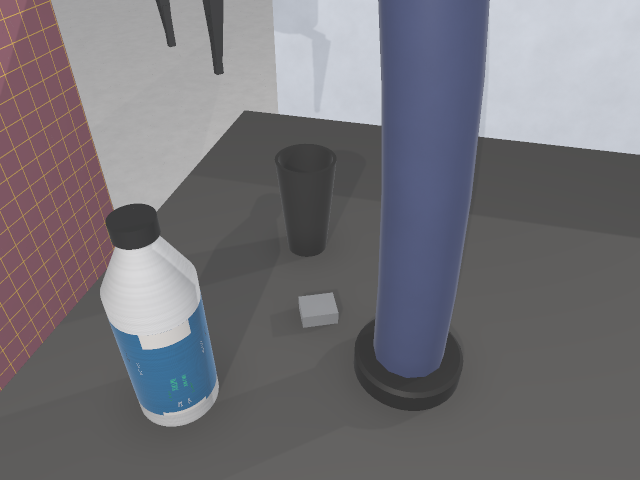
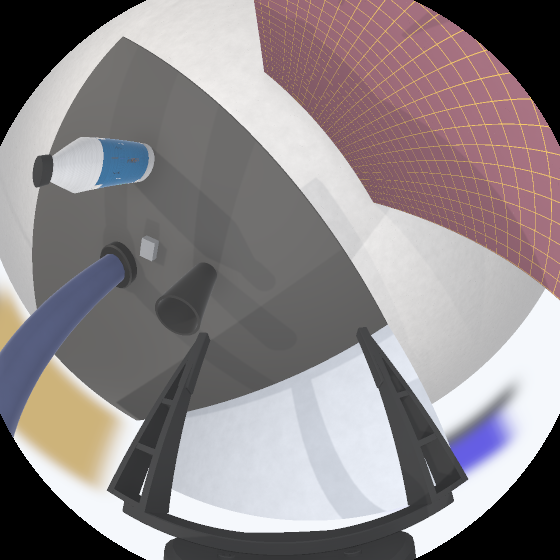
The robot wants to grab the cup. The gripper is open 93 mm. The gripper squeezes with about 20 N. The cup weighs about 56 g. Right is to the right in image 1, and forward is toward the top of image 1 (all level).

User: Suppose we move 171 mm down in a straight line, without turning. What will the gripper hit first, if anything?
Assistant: Nothing
